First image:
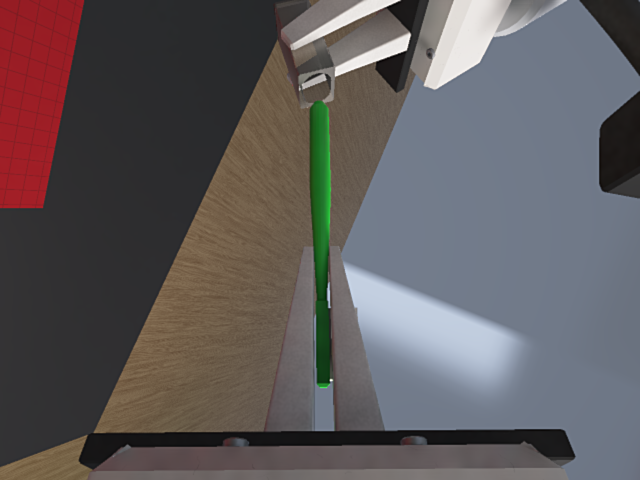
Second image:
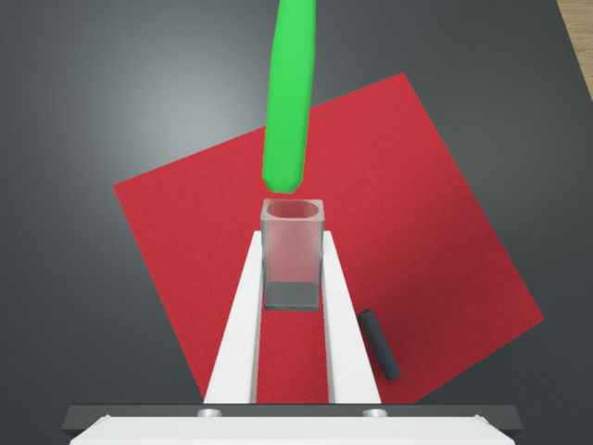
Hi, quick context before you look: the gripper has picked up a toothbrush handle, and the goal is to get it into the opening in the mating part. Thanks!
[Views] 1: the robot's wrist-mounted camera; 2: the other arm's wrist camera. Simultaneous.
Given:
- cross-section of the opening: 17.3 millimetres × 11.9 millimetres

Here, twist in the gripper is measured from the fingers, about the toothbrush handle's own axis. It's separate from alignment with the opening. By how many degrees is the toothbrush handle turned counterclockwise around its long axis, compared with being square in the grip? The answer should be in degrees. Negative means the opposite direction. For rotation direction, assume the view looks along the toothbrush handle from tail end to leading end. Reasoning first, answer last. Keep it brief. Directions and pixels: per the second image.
Across its leading end, its midline runs from [269, 190] to [292, 192]
Square in the fingers, that would run from [269, 190] to [292, 192]
So it's rolled about 0°
Answer: 0

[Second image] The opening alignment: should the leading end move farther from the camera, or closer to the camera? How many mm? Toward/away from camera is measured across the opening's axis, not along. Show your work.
The second image: leading end at [281, 191], opening at [292, 209]
The first image: leading end at [318, 107], opening at [317, 88]
Let g be the gap along the axis, d the offset away from the second image's camera, and s the offset to the right in the second image
s ≈ -3.9 mm
In the second image it looks 5.8 mm out along the axis: 0.88 g + 0.47 d + 0.01 s = 5.8
In the first image it looks -1.8 mm across the axis (right is positive): -0.98 d + 0.19 s = -1.8
Solving: g = 6.1 mm, d = 1.1 mm
Answer: closer, 1.1 mm

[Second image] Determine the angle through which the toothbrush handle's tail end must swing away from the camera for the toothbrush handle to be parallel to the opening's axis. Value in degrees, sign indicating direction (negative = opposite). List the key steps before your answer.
If it were straight, the toothbrush handle would be seen about 65° from end-on
It's seen about 80° from end-on
Its tail end leans 80 - 65 = 15° farther from the camera, so its leading end points closer to the camera
Answer: -15

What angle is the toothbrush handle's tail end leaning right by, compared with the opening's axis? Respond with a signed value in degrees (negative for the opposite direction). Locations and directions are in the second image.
5

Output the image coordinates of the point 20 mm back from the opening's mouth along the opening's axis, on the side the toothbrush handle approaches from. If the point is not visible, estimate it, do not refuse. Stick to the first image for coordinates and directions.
[331, 129]

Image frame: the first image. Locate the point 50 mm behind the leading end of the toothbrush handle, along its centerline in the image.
[320, 216]

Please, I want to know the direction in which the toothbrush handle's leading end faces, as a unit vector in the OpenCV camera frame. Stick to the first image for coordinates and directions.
[-0.01, -0.92, 0.40]

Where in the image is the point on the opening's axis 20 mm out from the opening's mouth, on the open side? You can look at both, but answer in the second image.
[293, 151]

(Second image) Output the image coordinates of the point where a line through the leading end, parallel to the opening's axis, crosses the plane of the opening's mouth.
[281, 207]

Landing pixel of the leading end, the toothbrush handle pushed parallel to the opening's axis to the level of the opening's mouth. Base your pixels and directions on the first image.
[314, 95]
